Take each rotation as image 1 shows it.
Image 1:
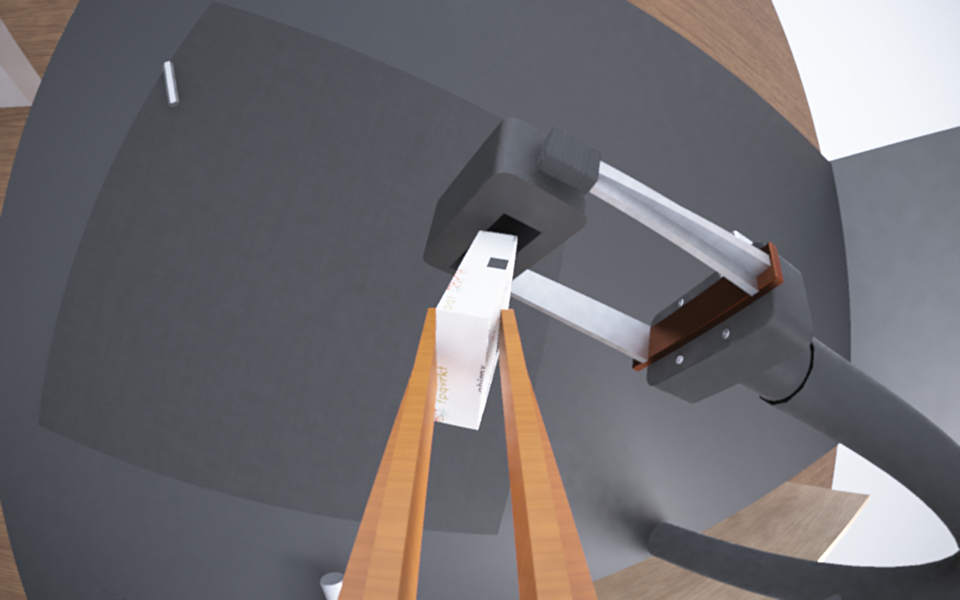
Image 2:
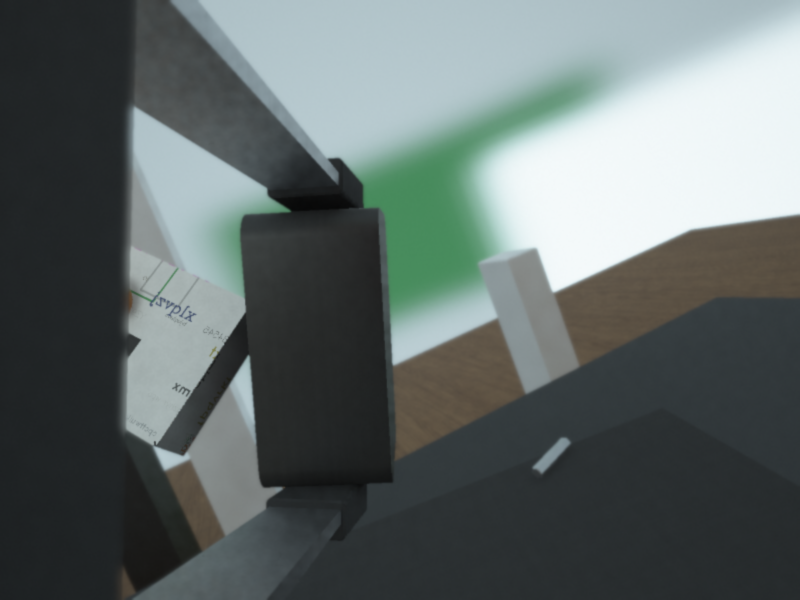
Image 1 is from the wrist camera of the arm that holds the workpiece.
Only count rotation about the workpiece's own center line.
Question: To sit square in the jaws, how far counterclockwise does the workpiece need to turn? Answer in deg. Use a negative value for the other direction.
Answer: 3
